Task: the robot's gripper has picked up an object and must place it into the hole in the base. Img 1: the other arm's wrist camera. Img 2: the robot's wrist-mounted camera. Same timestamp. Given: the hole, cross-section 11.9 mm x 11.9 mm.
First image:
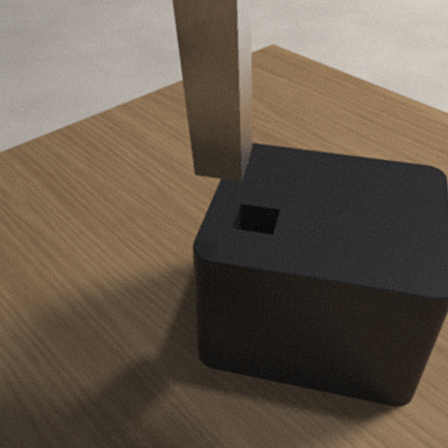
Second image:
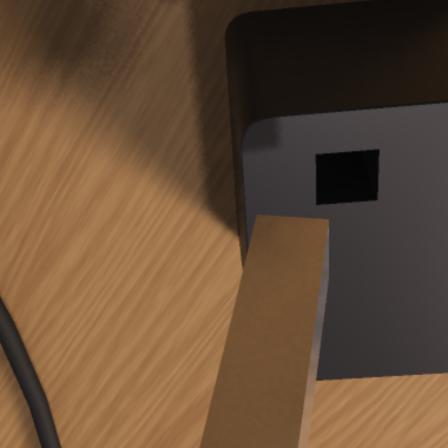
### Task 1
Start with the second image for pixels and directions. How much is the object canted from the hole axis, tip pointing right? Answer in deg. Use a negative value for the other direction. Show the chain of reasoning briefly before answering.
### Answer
Tip at [293, 244]
30 mm back along its center line: [268, 383]
If it were straight, that would be at [321, 383]
The difference has a component of 52.1 px left
At about 7.41 px/mm, that's 52.1 / 7.41 = 7.0 mm
Its rear end leans asin(7.0 / 30) = 13° that way, so its tip points right
So: 13
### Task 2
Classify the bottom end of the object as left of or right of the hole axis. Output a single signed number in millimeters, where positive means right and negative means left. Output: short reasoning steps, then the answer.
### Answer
Tip at [293, 244], hole at [347, 177]
Gap along the axis ≈ 27.5 mm
Pushed straight in, it lands at [275, 155]
Its miss has a component of 64.0 px left
Scale that way ≈ 5.31 px/mm
Offset = 64.0 / 5.31 = 12.1 mm
So: -12.1
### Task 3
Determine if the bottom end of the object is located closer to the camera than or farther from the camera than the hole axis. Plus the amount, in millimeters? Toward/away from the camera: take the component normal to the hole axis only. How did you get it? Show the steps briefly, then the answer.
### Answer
The second image: tip at [293, 244], hole at [347, 177]
The first image: tip at [223, 161], hole at [256, 218]
Let g be the gap along the axis, d the offset away from the second image's camera, and s the offset to the right in the second image
s ≈ -12.0 mm
In the second image it looks 8.0 mm out along the axis: 0.58 g + 0.81 d + 0.05 s = 8.0
In the first image it looks 13.6 mm out along the axis: 0.78 g + 0.02 d + 0.63 s = 13.6
Solving: g = 27.4 mm, d = -9.0 mm
So: 9.0 mm closer
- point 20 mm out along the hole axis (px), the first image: [259, 160]
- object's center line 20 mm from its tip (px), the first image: [219, 95]
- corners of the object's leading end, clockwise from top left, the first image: [206, 141], [251, 147], [241, 182], [194, 175]
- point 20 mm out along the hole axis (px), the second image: [367, 241]
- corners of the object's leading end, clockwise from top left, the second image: [256, 214], [329, 219], [329, 274], [259, 268]
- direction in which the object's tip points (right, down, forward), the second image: [0.26, -0.53, 0.80]
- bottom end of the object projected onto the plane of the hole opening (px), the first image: [223, 245]
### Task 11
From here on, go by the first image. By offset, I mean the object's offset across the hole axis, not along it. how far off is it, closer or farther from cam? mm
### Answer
closer, 12.0 mm
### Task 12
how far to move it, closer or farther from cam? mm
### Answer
farther, 12.0 mm
